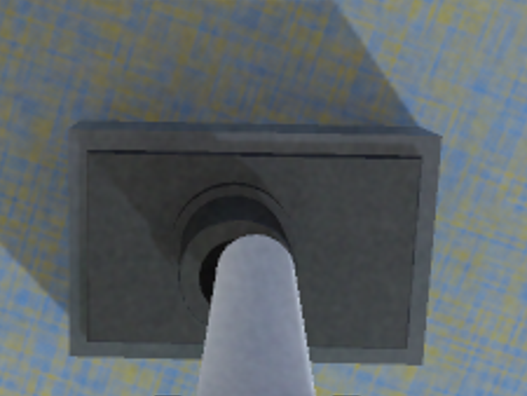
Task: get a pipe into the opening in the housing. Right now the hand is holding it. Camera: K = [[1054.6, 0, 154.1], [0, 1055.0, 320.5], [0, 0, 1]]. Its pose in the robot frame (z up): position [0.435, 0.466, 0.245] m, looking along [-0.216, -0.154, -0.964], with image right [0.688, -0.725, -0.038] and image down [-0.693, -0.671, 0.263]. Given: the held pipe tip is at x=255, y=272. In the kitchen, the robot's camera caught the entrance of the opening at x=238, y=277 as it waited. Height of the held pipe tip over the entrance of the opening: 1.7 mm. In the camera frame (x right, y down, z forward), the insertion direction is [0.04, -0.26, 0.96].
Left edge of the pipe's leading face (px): x=216, y=272
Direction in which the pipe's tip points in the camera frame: [0.09, -0.26, 0.96]
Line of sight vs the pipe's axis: 12.6 deg
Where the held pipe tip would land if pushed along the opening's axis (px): x=255, y=270
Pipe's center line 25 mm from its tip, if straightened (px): x=264, y=307

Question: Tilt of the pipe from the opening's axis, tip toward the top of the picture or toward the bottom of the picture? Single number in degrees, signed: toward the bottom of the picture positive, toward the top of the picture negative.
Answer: 0.0

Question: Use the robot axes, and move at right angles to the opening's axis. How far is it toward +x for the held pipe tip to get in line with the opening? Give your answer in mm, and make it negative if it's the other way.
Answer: -3.0

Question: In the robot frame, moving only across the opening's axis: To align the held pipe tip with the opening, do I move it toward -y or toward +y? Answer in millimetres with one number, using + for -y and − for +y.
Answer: -1.2

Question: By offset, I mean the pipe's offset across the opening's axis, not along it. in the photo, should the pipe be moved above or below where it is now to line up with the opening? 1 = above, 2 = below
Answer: 2

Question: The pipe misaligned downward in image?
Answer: No

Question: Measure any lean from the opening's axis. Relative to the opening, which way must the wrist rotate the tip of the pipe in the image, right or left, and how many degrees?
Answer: Left, 3.1 degrees

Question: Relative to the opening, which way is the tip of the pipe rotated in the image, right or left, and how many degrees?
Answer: Right, 3.1 degrees

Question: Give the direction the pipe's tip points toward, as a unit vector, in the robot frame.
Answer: [0.04, -0.04, -1.00]

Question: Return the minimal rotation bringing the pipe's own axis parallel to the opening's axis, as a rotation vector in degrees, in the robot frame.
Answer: [2, 2, 0]
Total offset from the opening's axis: 3.3 mm
